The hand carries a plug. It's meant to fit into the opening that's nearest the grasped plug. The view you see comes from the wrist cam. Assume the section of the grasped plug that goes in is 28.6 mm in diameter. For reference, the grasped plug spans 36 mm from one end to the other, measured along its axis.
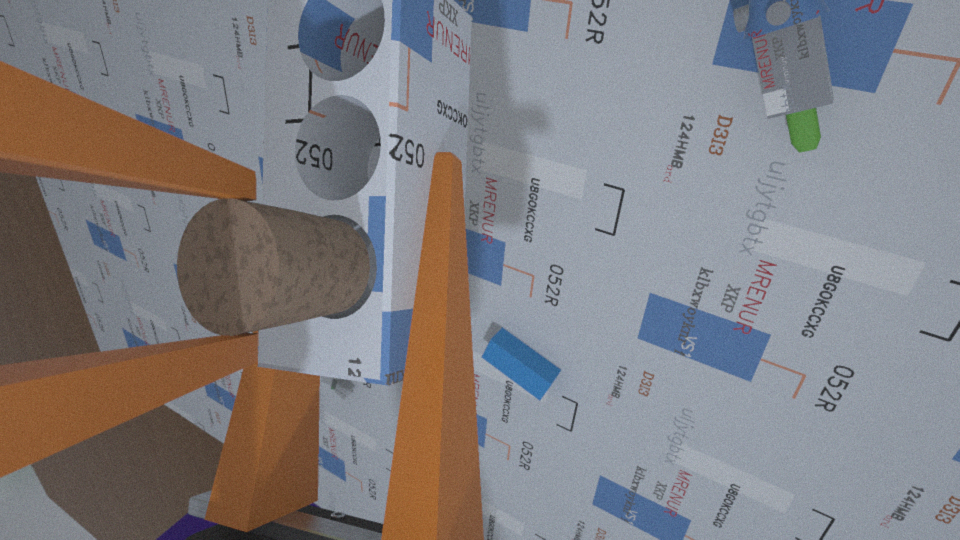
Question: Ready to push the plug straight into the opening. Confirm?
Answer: Yes. It's lined up and straight, so slide it straight in.
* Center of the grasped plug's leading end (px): [330, 266]
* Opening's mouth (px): [332, 266]
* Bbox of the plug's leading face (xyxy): [293, 220, 369, 313]
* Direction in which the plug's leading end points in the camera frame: [0.40, -0.01, 0.92]
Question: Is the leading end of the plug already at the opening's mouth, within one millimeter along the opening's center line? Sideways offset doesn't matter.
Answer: Yes
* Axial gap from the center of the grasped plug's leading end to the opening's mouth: 1 mm
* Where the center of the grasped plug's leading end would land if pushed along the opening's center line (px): [331, 266]
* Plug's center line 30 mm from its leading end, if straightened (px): [247, 267]
